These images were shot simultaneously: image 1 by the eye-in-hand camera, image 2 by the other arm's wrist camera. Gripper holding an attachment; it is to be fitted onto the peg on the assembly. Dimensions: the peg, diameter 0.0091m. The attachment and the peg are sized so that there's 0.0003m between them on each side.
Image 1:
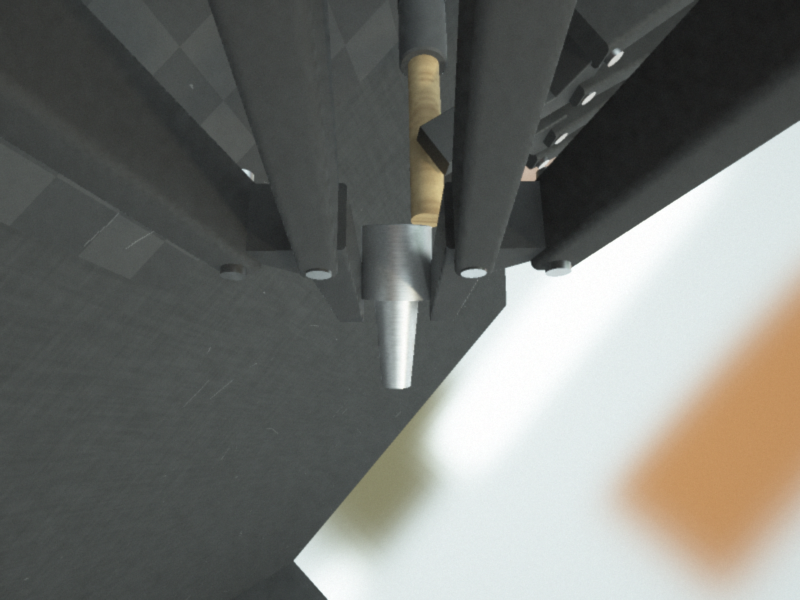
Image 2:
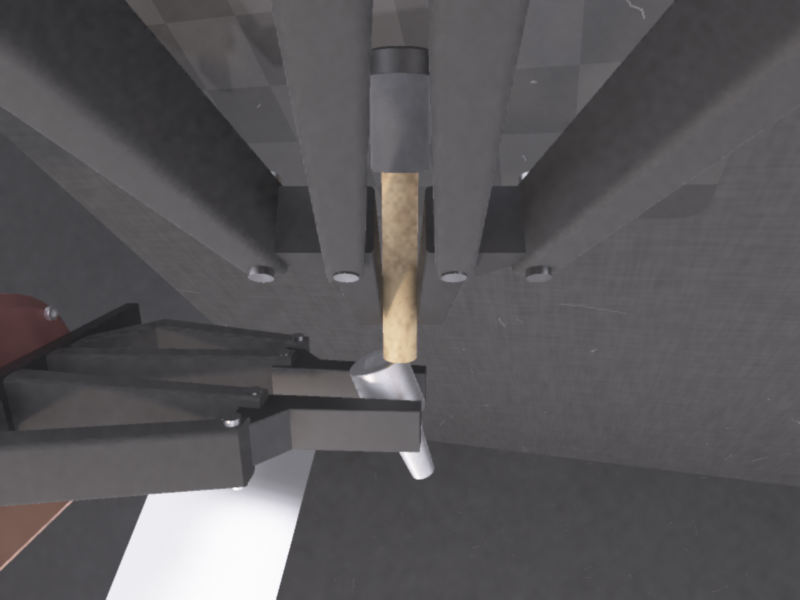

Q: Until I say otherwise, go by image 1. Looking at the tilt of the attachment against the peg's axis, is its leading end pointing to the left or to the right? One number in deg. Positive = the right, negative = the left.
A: 1
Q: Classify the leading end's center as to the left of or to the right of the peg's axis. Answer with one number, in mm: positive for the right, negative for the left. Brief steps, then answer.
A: Leading end at (396, 226), peg at (428, 220)
Gap along the axis ≈ 5.3 mm
Pushed straight on, it lands at (396, 207)
Its miss has a component of 31.5 px to the left
Scale that way ≈ 3.88 px/mm
Offset = 31.5 / 3.88 = 8.1 mm
=> -8.1
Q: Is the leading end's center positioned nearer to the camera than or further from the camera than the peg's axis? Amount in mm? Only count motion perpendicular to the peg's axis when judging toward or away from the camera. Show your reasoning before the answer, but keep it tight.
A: Image 1: leading end at (396, 226), peg at (428, 220)
Image 2: leading end at (376, 360), peg at (399, 356)
Let g be the gap along the axis, d the offset away from image 1's camera, and s the offset to the right in image 1
s ≈ -8.1 mm
In image 1 it looks 1.2 mm out along the axis: 0.9 g + 0.43 d + 0.01 s = 1.2
In image 2 it looks -6.9 mm across the axis (right is positive): 0.99 d - 0.14 s = -6.9
Solving: g = 5.3 mm, d = -8.1 mm
=> 8.1 mm nearer
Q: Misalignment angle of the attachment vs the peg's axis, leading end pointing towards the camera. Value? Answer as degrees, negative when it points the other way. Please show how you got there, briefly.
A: If it were straight, the attachment would be seen about 65° from end-on
It's seen about 86° from end-on
Its back end leans 86 - 65 = 21° further from the camera, so its leading end points nearer to the camera
=> 21
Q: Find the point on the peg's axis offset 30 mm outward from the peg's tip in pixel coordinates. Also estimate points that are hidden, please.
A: (431, 330)
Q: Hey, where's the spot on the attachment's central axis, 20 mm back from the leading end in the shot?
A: (396, 306)
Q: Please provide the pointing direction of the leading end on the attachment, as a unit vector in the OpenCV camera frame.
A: [0.00, -1.00, -0.07]
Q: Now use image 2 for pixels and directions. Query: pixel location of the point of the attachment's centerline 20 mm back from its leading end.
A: (400, 417)
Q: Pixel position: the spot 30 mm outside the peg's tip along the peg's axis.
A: (399, 451)
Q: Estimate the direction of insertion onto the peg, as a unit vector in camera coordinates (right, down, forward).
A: [0.00, -0.95, -0.30]
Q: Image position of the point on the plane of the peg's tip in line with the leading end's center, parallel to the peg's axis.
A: (376, 343)
